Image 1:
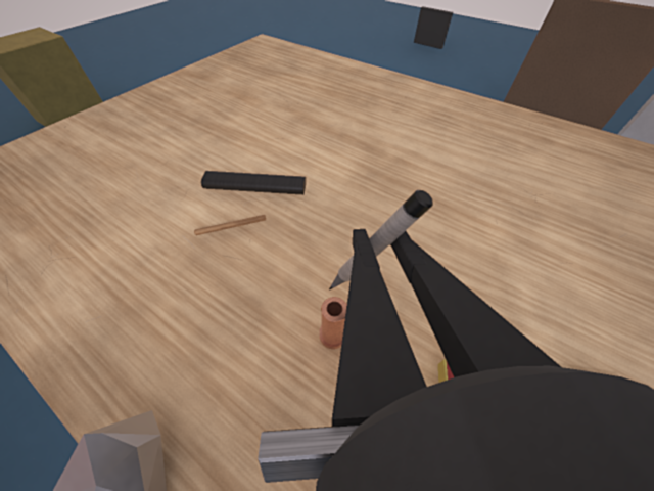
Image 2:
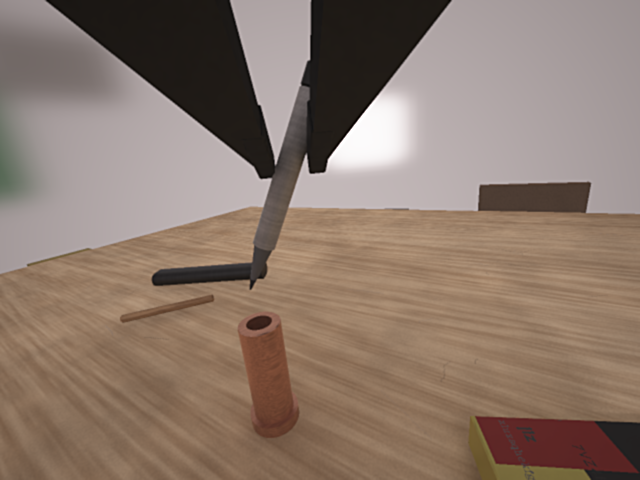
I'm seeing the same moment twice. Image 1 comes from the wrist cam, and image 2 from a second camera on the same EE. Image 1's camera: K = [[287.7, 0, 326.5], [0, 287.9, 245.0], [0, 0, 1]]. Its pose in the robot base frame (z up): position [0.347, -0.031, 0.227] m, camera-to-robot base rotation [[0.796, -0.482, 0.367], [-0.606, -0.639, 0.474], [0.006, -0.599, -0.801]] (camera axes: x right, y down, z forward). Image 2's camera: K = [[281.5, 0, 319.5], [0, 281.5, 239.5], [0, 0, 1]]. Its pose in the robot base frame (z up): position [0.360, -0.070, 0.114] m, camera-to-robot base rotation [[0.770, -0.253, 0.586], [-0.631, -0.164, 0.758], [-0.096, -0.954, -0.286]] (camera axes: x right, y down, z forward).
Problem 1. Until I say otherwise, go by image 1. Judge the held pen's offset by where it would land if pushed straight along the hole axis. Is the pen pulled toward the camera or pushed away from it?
pushed
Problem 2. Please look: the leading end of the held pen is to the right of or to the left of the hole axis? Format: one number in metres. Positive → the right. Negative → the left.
-0.0038
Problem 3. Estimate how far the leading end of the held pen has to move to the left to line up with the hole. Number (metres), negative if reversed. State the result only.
-0.0038
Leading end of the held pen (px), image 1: (329, 289)
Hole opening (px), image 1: (334, 308)
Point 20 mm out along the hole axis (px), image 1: (335, 294)
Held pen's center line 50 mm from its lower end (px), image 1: (371, 248)
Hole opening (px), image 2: (259, 322)
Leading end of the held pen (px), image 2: (250, 289)
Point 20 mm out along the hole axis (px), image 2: (251, 278)
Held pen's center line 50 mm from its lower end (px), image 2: (285, 178)
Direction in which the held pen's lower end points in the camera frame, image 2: [-0.33, 0.90, 0.27]
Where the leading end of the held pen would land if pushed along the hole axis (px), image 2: (254, 313)
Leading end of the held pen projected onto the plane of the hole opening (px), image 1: (329, 297)
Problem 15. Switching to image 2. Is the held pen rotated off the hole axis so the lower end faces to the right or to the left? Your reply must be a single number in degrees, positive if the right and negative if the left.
-24
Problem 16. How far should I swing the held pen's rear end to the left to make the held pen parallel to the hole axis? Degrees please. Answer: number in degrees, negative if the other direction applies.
24
